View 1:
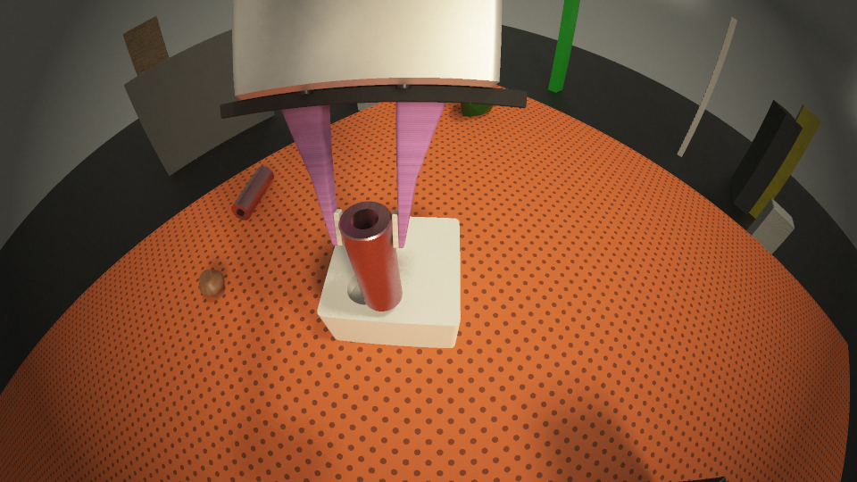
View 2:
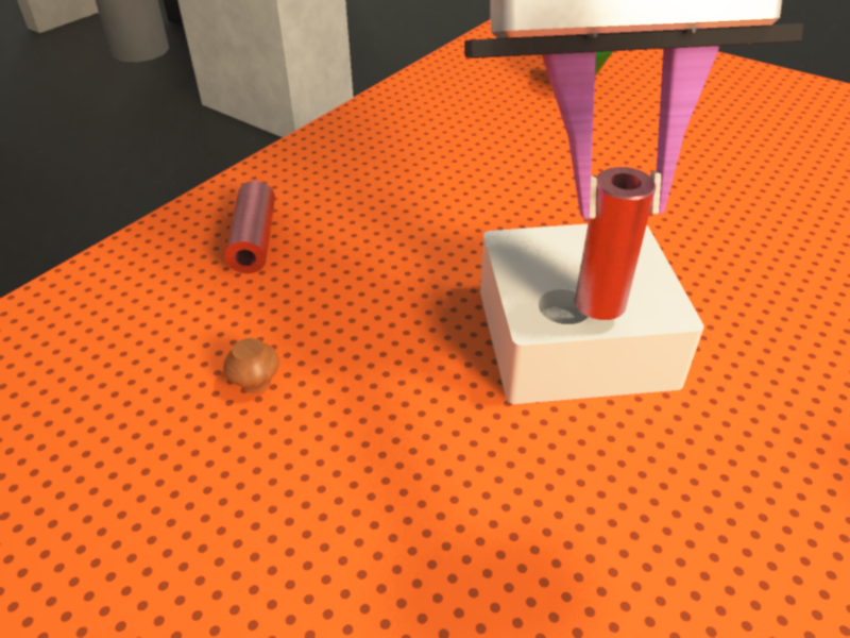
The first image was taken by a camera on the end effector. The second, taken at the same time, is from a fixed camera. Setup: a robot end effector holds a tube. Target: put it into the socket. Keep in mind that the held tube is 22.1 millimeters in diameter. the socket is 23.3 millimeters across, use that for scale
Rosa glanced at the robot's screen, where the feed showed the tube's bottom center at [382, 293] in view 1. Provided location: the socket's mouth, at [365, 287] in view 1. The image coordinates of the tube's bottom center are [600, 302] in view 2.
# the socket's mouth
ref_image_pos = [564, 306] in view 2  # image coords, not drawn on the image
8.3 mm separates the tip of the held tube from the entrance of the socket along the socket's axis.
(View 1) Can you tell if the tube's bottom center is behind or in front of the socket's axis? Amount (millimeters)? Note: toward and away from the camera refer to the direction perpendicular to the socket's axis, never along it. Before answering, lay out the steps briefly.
View 1: bottom at [382, 293], socket at [365, 287]
View 2: bottom at [600, 302], socket at [564, 306]
Let g be the gap along the axis, d the offset away from view 1's camera, and s the offset to the right in view 1
s ≈ 8.3 mm
In view 1 it looks -6.3 mm out along the axis: 0.54 g + 0.84 d - 0.03 s = -6.3
In view 2 it looks 4.0 mm out along the axis: 0.75 g + 0.48 d + 0.45 s = 4.0
Solving: g = 8.4 mm, d = -12.6 mm
So: in front, 12.6 mm

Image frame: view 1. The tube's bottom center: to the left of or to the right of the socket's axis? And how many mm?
right, 8.3 mm

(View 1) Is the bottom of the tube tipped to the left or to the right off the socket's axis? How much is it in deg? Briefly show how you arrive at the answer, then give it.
Bottom at [382, 293]
50 mm back along its center line: [368, 235]
If it were straight, that would be at [368, 235]
The difference has a component of 0.0 px to the left
At about 2.33 px/mm, that's 0.0 / 2.33 = 0.0 mm
Its tail end leans asin(0.0 / 50) = 0° that way
So: 0°
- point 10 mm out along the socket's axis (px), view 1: [362, 278]
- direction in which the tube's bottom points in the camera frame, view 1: [0.00, 0.64, 0.77]
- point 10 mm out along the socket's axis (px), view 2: [567, 289]
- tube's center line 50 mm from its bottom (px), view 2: [621, 204]
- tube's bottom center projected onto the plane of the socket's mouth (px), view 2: [597, 316]
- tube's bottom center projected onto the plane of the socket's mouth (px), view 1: [384, 300]

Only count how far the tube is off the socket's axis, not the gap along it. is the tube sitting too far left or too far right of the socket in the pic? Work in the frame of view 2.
too far right
